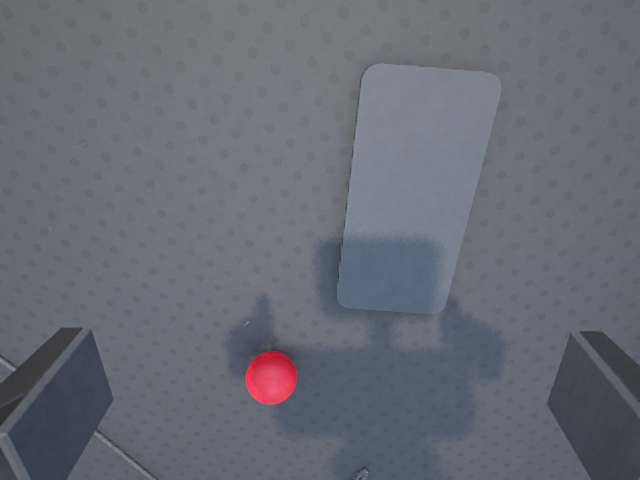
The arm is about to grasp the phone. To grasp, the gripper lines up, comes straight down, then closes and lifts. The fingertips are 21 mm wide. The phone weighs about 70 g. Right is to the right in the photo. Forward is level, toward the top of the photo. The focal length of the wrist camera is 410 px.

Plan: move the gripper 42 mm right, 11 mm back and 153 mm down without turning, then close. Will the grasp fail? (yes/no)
no

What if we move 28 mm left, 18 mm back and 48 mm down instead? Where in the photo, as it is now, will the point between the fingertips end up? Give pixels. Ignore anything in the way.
(246, 304)
